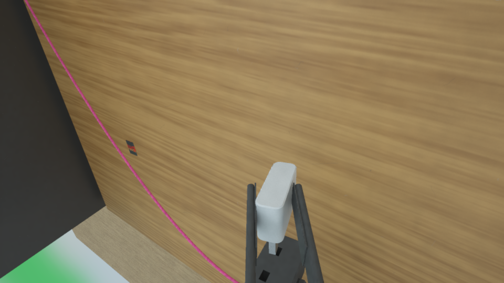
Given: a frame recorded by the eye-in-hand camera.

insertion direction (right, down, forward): [0.03, 0.86, 0.51]
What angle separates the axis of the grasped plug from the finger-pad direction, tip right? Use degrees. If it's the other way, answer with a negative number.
3
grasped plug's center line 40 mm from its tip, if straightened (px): (279, 189)
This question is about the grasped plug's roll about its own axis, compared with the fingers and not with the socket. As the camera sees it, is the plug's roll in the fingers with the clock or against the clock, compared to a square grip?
with the clock
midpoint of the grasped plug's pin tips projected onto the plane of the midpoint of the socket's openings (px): (277, 266)
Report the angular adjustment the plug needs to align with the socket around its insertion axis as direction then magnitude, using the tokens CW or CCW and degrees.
CW 9
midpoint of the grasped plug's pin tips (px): (278, 236)
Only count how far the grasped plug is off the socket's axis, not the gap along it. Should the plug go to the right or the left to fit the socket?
It should go to the left.
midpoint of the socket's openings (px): (271, 262)
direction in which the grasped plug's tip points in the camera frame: [0.05, 0.88, 0.48]
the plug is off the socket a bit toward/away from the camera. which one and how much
toward, 2.2 mm
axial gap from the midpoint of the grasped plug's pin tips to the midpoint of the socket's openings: 30.3 mm
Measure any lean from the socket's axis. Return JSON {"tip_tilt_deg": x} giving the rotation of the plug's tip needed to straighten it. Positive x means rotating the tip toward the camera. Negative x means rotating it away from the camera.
{"tip_tilt_deg": -2}
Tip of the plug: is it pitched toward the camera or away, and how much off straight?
Toward, 2°
